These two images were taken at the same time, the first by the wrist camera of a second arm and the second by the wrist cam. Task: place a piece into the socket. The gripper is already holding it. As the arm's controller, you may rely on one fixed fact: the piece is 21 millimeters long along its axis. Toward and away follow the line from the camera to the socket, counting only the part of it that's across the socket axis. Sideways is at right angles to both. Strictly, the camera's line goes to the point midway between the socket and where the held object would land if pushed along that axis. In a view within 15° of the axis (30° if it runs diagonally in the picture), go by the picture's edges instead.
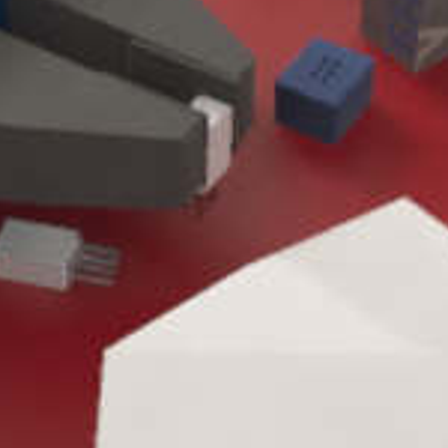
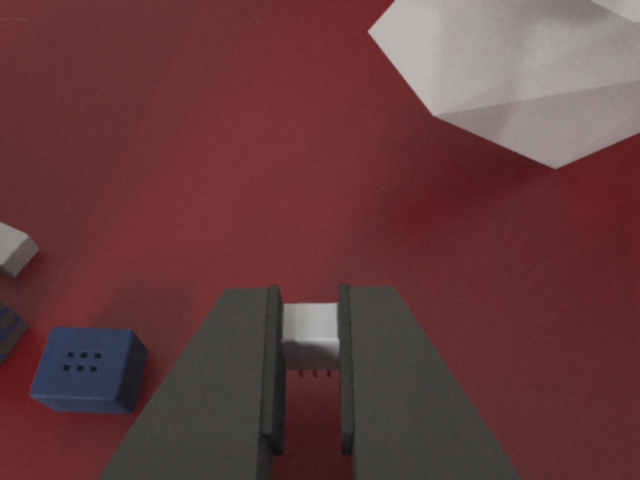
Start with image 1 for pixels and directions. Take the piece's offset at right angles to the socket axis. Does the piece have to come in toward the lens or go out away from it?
out
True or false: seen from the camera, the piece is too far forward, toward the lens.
True
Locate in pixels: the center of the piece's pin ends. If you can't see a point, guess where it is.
(201, 207)
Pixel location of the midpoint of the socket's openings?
(325, 69)
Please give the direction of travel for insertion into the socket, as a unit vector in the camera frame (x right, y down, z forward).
[-0.03, 0.68, 0.73]
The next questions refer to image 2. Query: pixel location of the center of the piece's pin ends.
(315, 368)
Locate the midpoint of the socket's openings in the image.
(82, 361)
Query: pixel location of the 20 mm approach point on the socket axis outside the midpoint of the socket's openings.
(32, 317)
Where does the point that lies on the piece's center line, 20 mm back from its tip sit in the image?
(310, 324)
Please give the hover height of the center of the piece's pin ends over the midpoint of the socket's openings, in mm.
0 mm
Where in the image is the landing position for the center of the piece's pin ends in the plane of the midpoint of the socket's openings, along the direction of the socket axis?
(315, 368)
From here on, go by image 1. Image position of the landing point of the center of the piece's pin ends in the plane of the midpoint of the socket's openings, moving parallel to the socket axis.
(201, 208)
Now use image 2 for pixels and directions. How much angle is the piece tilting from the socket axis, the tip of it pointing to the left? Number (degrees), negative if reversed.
-2
